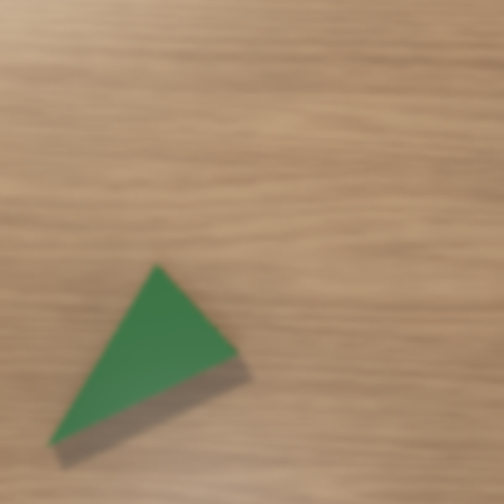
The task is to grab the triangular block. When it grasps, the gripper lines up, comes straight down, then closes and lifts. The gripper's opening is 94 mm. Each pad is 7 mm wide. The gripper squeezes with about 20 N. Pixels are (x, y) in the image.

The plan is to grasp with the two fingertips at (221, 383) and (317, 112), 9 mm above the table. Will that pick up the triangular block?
No
